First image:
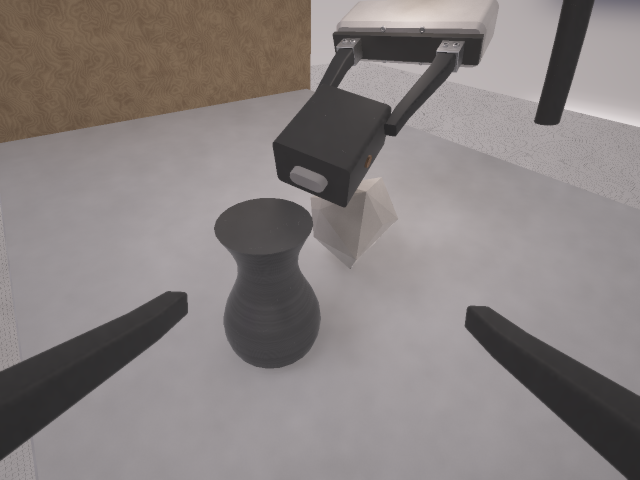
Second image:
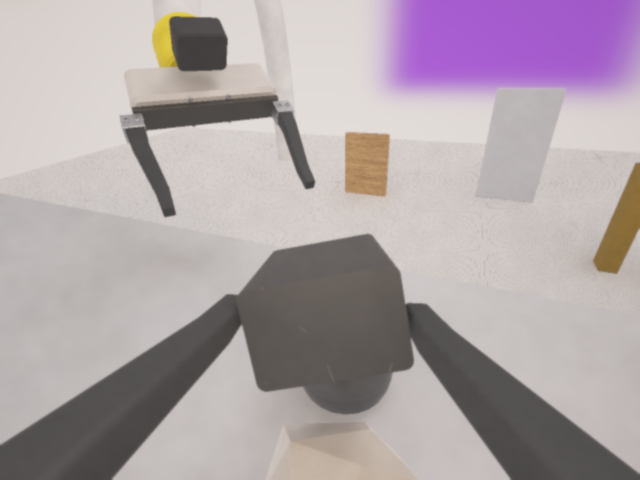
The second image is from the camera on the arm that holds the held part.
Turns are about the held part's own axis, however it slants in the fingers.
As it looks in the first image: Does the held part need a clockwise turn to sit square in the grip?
No
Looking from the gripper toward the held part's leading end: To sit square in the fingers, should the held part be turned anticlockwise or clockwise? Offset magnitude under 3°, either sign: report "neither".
Clockwise
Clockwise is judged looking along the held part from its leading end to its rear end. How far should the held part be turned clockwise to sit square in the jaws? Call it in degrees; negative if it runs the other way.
-13.0
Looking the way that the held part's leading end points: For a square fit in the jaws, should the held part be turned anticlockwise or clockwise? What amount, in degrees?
Clockwise, 13.0°
